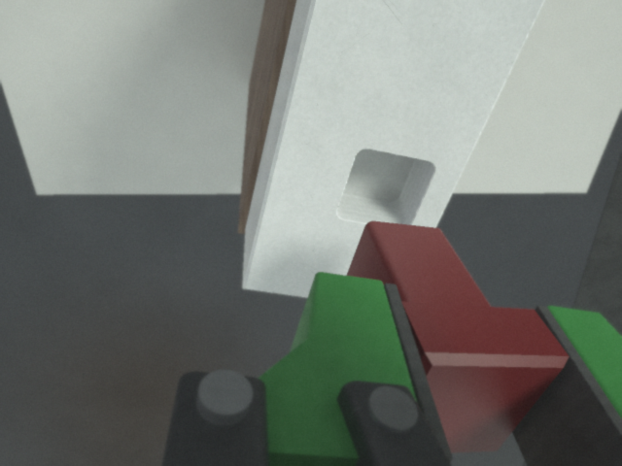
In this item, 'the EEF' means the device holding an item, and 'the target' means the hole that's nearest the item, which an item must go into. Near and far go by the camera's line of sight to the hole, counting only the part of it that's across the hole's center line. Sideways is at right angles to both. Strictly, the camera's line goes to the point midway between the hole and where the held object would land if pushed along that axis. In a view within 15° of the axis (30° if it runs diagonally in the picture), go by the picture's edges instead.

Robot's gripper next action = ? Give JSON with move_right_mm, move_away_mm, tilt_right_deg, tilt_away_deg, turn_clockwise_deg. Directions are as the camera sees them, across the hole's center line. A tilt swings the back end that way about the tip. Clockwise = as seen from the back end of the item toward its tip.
{"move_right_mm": 2.9, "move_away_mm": -3.7, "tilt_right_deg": -5, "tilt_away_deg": -4, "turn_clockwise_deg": 0}
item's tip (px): (392, 257)
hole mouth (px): (385, 191)
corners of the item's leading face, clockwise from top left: (367, 220), (443, 228), (413, 289), (342, 285)
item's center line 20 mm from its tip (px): (433, 342)
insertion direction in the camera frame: [-0.08, -0.58, 0.81]
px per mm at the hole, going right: 5.1
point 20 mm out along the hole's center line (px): (408, 252)
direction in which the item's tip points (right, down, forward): [-0.18, -0.59, 0.79]
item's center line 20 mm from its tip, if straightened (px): (420, 341)
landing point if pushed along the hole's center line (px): (376, 210)
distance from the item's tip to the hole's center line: 4.7 mm
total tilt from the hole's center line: 6.4°
